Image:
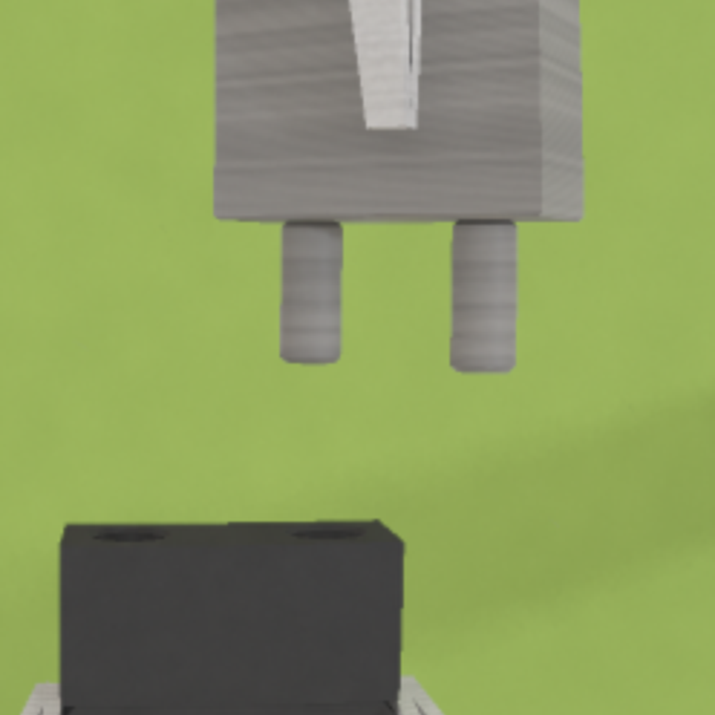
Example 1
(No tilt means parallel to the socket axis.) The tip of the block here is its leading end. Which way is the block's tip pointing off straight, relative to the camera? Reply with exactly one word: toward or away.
away

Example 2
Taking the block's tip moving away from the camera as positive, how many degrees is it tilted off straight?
2°

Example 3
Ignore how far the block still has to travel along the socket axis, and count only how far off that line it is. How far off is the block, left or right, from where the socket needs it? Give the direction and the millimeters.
16.7 mm right

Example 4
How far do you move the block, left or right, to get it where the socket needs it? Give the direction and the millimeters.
16.7 mm left

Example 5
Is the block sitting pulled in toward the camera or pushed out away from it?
Pushed out away from the camera, 5.7 mm.

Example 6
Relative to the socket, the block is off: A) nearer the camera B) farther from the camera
B
